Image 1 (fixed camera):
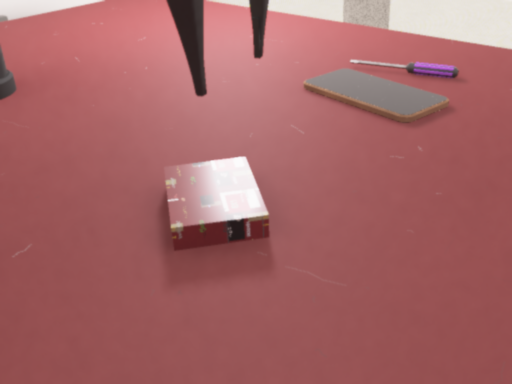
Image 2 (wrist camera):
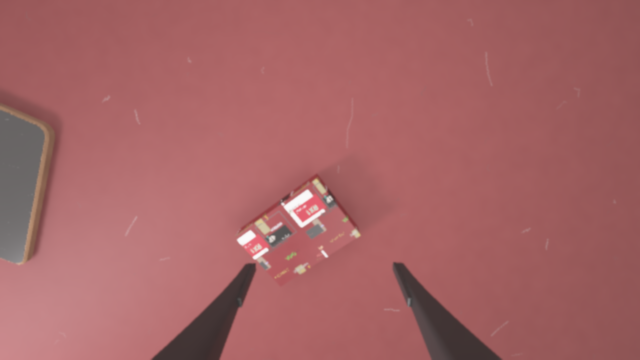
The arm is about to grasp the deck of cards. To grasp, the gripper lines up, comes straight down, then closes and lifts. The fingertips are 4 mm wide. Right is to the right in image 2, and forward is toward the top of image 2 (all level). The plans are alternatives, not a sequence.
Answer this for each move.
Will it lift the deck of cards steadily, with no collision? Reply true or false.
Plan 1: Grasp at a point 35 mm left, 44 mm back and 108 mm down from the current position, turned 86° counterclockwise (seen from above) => false
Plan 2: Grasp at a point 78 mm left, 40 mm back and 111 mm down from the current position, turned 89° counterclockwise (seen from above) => false
